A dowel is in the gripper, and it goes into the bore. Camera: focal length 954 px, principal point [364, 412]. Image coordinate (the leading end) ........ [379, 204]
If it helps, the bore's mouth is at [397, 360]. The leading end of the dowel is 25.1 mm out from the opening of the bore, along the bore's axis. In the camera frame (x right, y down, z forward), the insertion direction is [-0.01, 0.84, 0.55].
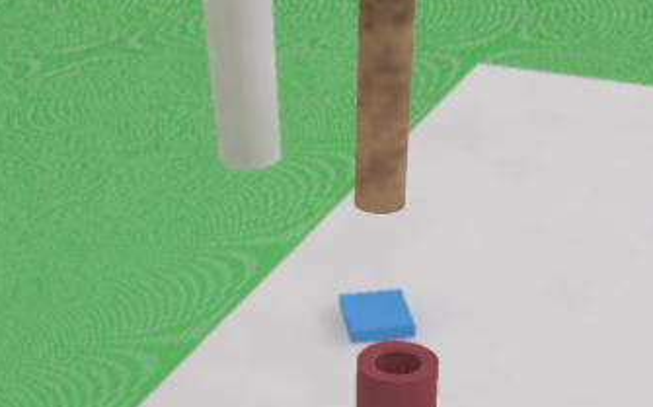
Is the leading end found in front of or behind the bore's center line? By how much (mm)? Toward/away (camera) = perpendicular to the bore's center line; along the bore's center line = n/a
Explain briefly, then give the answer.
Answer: Leading end at [379, 204], bore at [397, 360]
Gap along the axis ≈ 25.1 mm
Pushed straight in, it lands at [376, 364]
Its miss has a component of 4.3 px toward the viewer
Scale that way ≈ 3.34 px/mm
Offset = 4.3 / 3.34 = 1.3 mm
=> in front, 1.3 mm

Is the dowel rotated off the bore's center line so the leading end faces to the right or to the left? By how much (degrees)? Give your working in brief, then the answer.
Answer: Leading end at [379, 204]
20 mm back along its center line: [385, 50]
If it were straight, that would be at [382, 49]
The difference has a component of 2.8 px to the right
At about 8.08 px/mm, that's 2.8 / 8.08 = 0.3 mm
Its rear end leans asin(0.3 / 20) = 1° that way, so its leading end points to the left
=> left, 1 degree
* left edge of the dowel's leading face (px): [354, 203]
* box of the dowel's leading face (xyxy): [354, 194, 404, 214]
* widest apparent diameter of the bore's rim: 47 px
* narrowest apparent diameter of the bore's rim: 24 px
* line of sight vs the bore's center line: 60 degrees
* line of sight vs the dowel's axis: 68 degrees
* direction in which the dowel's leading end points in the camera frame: [-0.03, 0.83, 0.56]
